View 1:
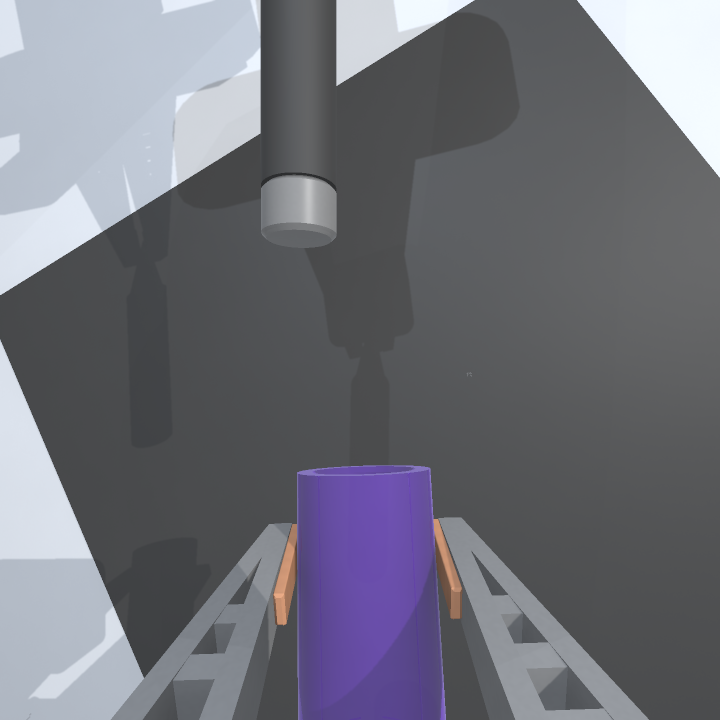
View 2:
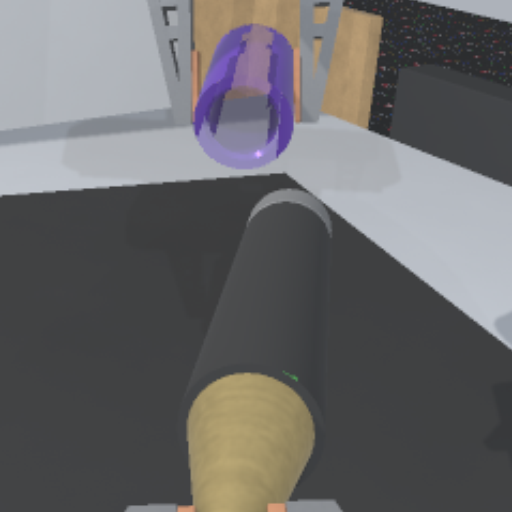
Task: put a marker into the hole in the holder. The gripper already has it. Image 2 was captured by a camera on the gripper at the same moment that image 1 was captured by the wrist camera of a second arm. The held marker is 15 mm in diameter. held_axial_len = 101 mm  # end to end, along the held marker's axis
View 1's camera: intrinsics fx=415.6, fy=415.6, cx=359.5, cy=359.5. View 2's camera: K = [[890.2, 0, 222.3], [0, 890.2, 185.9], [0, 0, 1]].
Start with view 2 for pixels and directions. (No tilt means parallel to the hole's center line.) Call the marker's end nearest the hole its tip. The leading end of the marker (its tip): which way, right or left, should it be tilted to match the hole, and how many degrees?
Left, 3°
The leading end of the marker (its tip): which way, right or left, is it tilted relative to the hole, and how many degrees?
Right, 3°
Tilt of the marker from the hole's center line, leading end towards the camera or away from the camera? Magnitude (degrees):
Away, 11°
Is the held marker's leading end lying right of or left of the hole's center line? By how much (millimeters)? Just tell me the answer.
Right, 11.6 mm
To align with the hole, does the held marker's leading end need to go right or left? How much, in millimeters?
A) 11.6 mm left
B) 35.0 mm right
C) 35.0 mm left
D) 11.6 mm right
A
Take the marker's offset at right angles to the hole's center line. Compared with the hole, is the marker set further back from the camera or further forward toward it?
Further back
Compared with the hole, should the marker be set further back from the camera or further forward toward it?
Further forward
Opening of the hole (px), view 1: (363, 469)
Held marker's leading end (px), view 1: (299, 239)
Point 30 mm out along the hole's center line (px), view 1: (357, 303)
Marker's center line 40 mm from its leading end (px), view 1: (298, 38)
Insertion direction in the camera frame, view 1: [0.03, 0.98, -0.19]
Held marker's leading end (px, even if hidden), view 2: (289, 227)
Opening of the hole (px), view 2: (243, 123)
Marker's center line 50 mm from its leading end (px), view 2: (268, 337)
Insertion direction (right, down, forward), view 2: [0.09, -0.42, 0.90]
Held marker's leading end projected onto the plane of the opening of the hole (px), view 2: (293, 136)
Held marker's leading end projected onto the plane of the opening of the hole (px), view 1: (300, 470)
